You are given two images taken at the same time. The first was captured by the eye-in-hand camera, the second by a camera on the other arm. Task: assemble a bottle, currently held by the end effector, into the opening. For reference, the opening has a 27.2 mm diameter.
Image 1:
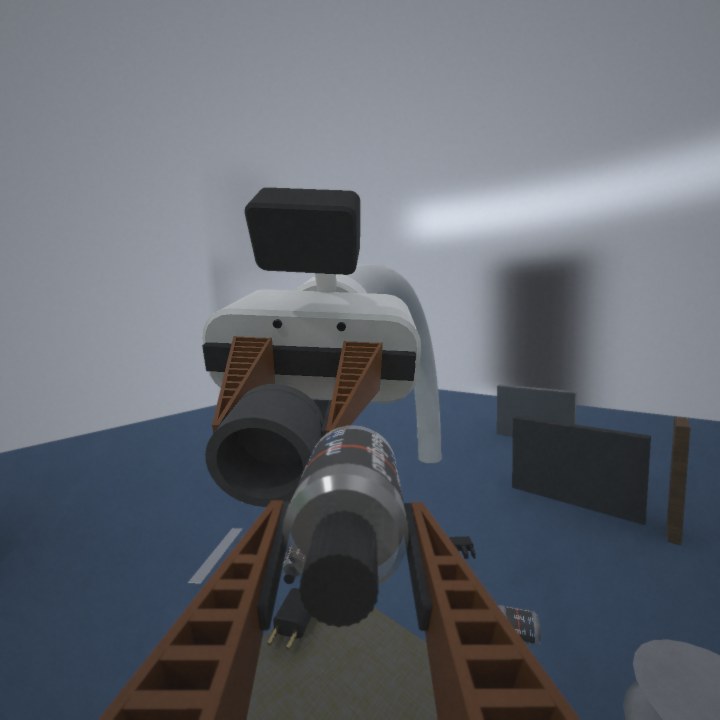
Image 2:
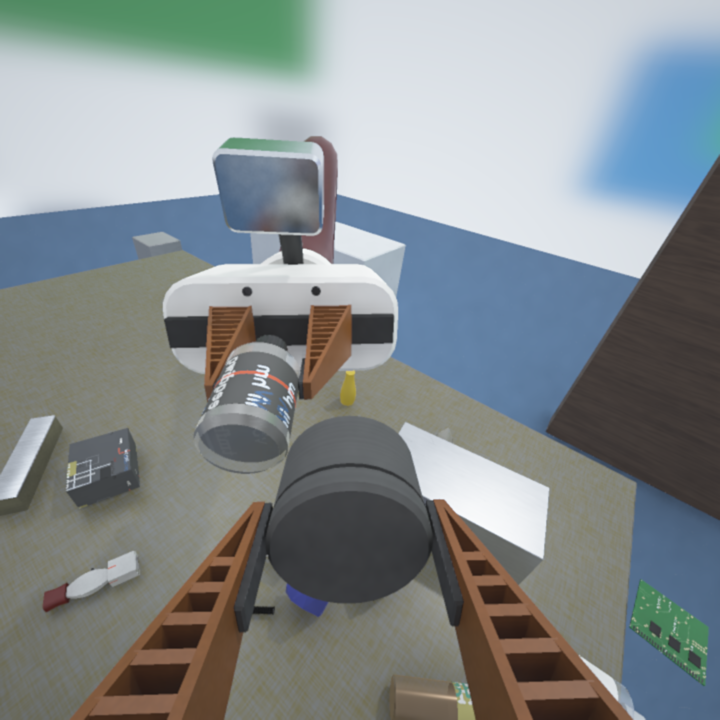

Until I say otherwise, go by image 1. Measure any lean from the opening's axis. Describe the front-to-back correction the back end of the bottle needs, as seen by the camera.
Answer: Leaning away from the camera
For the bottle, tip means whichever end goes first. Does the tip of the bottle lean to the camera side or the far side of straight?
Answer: It leans to the far side, by 15°.
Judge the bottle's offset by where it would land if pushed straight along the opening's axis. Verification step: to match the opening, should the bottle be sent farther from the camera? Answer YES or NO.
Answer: YES
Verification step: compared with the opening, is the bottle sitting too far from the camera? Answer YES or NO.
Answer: NO
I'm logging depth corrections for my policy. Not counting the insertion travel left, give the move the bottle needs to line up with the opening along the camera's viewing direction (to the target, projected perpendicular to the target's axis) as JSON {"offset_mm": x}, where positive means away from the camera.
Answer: {"offset_mm": 12.1}
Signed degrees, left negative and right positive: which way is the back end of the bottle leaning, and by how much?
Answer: -4°
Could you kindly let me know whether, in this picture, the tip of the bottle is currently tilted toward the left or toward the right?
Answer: The tip is tilted toward the right.
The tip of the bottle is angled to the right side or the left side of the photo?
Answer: It is angled to the right side.
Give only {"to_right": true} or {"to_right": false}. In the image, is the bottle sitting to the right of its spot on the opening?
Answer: {"to_right": true}
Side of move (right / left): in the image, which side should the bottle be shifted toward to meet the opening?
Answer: Left
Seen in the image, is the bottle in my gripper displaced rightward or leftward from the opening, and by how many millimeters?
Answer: Rightward, 27.2 mm
